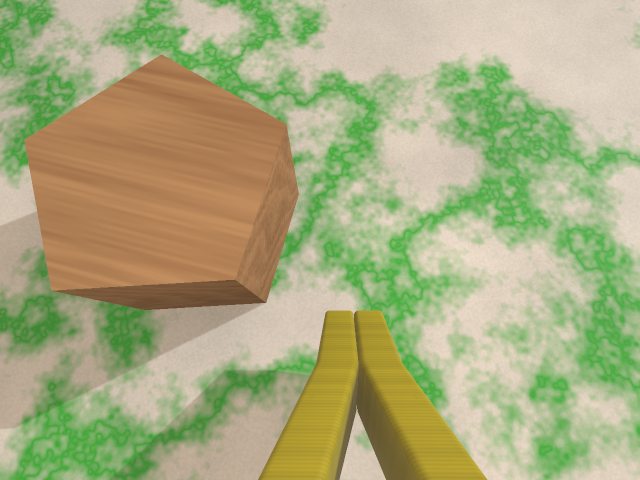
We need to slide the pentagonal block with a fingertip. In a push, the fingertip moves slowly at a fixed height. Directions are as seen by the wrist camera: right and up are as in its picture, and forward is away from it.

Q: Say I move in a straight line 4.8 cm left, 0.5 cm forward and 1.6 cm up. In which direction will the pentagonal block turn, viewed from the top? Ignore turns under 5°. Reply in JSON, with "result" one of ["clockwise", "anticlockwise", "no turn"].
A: {"result": "clockwise"}
